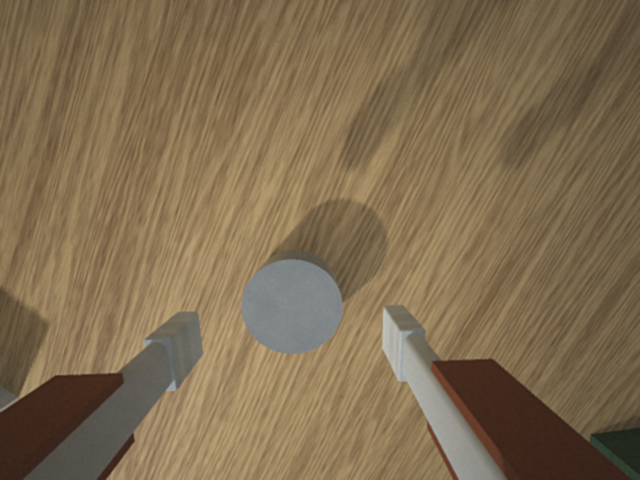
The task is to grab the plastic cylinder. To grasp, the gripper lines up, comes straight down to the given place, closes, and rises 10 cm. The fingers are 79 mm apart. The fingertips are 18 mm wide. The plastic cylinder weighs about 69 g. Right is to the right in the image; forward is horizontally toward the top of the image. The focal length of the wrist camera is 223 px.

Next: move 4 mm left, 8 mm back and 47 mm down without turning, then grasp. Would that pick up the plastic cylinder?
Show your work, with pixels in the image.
Open fingertips: (232, 302) and (354, 298)
Their height above the table: 15 mm
Way in: clear.
The fingers overlap it by 11 mm from their tips.
Width at the pads: 60 mm
Once gripped, the pads press on it head-on.
Weight: about 69 g
Center of mass: (294, 299), 0 mm horizontally from the middle of where it's gripped
The pads can hold that.
Answer: Yes

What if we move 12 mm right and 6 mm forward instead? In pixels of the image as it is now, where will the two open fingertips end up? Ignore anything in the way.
(227, 319) and (409, 313)

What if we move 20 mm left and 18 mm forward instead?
(149, 294) and (338, 289)

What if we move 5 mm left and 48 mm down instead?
(230, 290) and (351, 286)

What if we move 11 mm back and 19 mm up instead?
(177, 392) and (397, 383)

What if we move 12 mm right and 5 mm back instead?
(231, 343) and (409, 337)

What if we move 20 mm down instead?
(220, 311) and (371, 306)

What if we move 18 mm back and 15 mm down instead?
(218, 349) and (372, 343)
